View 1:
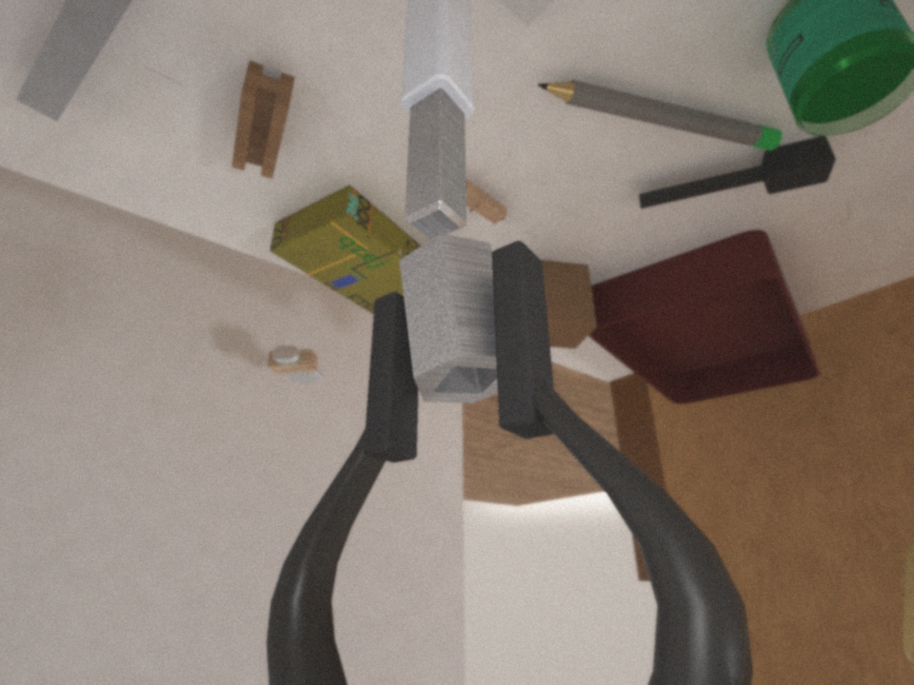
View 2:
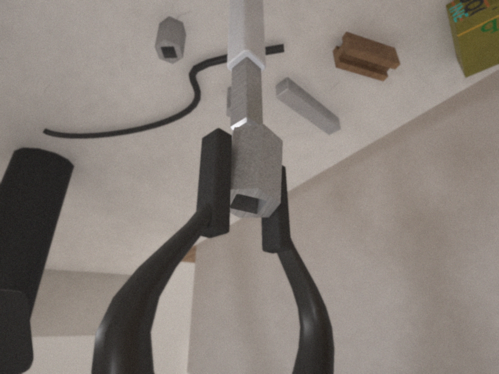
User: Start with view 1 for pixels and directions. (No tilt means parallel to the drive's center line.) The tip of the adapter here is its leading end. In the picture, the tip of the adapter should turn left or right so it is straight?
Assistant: right
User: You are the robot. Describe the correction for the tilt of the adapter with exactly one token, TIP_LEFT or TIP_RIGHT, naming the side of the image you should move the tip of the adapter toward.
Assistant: TIP_RIGHT
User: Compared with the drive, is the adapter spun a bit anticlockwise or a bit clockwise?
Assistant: anticlockwise
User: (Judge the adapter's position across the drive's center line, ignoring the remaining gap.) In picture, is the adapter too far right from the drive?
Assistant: Yes
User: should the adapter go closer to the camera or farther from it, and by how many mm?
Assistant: closer to the camera, 3.2 mm
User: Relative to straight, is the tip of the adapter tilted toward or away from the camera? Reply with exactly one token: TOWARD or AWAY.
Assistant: AWAY
